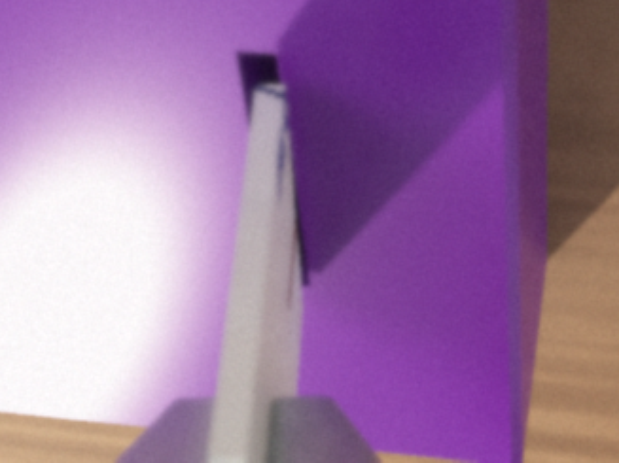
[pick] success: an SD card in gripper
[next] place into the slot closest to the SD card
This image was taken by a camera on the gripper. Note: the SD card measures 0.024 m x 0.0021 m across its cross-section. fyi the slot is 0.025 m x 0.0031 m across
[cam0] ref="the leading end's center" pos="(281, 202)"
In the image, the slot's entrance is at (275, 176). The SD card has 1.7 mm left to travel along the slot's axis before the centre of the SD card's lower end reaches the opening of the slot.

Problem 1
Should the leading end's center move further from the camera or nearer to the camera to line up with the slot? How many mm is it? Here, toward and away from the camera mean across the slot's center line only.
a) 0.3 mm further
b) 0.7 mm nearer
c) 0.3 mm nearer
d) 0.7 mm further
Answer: b
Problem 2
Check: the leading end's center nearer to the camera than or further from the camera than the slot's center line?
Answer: Further
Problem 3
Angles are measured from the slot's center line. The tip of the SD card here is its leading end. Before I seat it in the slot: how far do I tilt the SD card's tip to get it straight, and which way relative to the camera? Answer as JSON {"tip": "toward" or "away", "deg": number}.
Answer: {"tip": "toward", "deg": 3}
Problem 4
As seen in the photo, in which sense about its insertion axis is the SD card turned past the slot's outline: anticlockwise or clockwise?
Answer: clockwise
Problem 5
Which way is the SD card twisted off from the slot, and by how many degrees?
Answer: Clockwise, 3°
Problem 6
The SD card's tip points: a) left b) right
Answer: a
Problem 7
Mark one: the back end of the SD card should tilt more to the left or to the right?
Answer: left
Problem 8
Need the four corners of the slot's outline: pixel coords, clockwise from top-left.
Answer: (235, 51), (276, 53), (310, 286), (274, 283)
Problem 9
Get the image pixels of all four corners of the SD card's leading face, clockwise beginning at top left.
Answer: (255, 83), (284, 83), (302, 305), (277, 306)
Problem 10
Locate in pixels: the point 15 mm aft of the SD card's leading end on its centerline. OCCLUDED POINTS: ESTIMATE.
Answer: (266, 356)
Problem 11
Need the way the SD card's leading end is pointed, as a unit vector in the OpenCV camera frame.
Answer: [-0.01, -0.60, 0.80]
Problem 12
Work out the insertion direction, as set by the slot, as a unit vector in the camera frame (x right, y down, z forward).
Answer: [0.16, -0.60, 0.78]
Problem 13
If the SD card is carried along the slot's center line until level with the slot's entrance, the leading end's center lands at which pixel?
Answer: (286, 186)
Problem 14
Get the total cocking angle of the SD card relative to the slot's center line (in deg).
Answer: 10°
